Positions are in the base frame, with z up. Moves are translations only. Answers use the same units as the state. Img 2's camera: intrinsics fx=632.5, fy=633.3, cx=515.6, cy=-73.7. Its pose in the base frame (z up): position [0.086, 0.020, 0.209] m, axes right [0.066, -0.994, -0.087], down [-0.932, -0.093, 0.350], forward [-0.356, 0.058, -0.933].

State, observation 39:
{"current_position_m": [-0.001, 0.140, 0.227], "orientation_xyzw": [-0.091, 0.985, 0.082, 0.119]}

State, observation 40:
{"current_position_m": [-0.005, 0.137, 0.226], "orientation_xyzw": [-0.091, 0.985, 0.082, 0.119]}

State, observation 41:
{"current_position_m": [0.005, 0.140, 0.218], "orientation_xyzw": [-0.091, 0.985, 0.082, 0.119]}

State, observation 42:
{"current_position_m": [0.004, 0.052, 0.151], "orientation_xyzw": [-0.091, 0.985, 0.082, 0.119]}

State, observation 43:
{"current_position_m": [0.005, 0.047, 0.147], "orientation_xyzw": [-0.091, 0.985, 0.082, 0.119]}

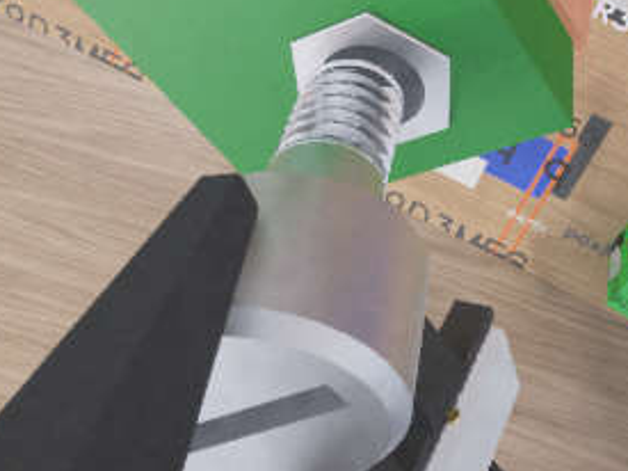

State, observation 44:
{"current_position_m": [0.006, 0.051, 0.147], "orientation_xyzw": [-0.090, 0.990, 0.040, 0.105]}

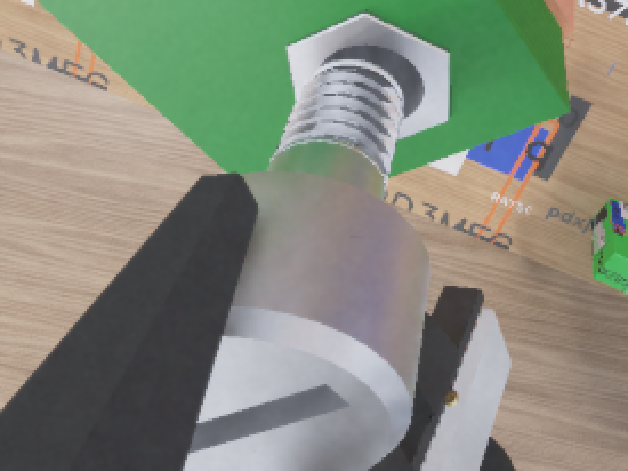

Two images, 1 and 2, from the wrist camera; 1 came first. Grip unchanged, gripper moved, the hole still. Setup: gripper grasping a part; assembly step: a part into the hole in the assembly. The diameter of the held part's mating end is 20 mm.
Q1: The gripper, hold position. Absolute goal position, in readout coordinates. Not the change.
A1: [0.006, 0.051, 0.147]

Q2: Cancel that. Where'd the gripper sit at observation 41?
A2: [0.005, 0.140, 0.218]

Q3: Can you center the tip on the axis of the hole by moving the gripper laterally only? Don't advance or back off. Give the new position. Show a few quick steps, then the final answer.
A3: Now at [0.006, 0.051, 0.147]
Move by [-0.001, -0.002, 0.000]
x: 0.006 - 0.001 = 0.005
y: 0.051 - 0.002 = 0.049
z: 0.147 + 0.000 = 0.147
=> [0.005, 0.049, 0.147]
